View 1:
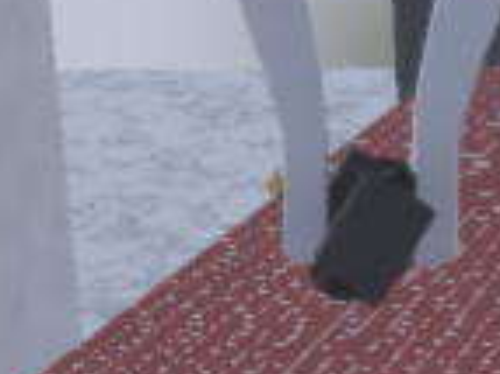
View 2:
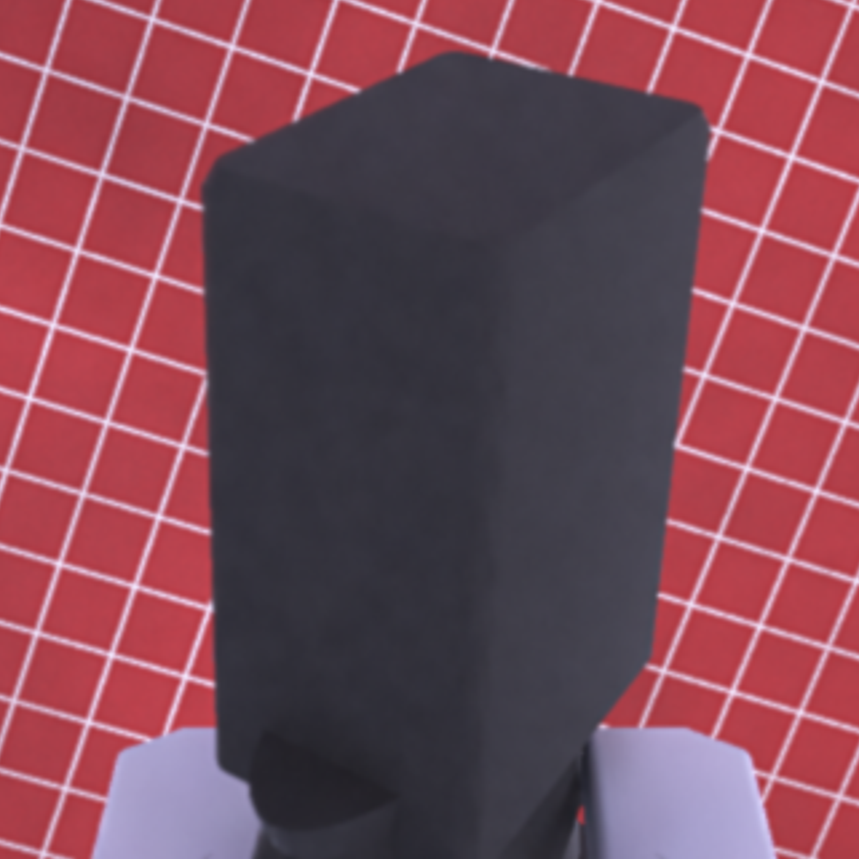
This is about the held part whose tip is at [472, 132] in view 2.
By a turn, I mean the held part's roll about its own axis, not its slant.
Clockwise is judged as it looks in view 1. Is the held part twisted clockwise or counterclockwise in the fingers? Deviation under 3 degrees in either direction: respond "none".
Clockwise
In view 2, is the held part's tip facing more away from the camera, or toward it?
Toward
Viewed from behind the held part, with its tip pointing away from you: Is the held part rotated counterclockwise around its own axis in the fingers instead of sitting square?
Yes
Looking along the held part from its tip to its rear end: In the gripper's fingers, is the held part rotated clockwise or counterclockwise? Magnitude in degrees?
32 degrees clockwise
